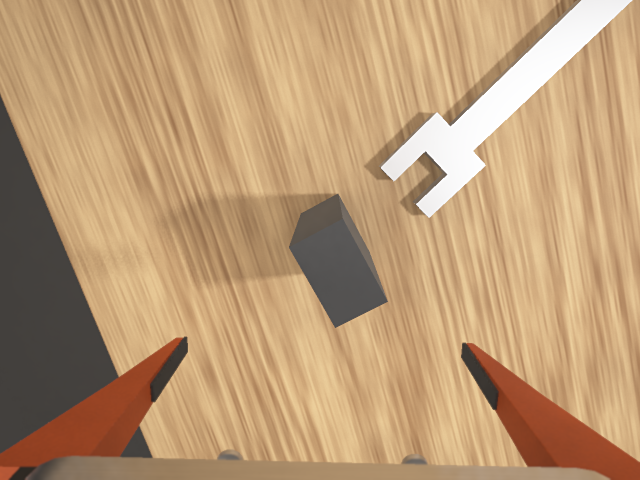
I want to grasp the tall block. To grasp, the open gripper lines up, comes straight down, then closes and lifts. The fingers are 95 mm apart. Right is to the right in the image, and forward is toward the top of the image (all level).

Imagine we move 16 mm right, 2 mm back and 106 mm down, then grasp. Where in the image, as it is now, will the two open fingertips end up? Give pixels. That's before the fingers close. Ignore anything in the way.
(271, 265) and (436, 267)

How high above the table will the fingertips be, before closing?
78 mm

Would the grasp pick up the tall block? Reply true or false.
true

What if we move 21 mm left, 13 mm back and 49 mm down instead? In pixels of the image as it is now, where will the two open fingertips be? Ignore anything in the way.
(176, 322) and (382, 326)

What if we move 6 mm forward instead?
(186, 328) and (462, 333)

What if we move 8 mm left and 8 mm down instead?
(172, 334) and (432, 339)

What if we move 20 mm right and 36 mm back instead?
(250, 436) and (511, 442)
